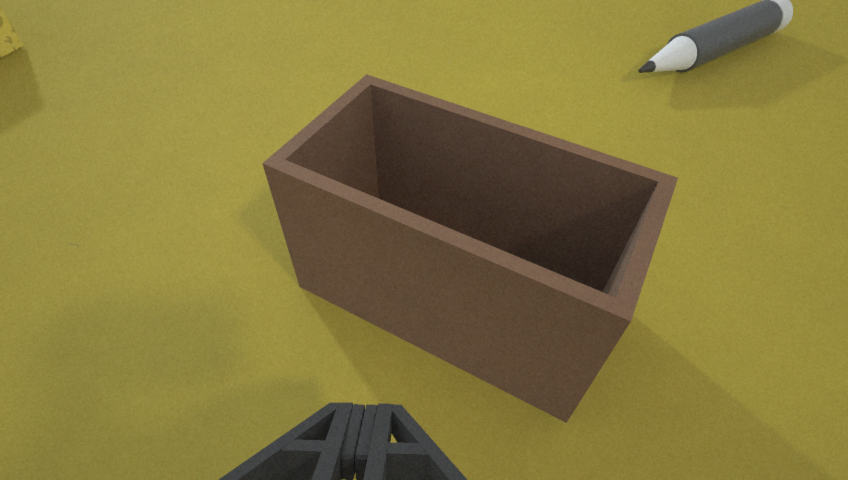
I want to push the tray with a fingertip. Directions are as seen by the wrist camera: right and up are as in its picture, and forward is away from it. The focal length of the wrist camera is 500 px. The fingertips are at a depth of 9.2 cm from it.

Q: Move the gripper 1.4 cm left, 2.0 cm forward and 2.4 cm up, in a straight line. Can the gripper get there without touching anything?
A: Yes
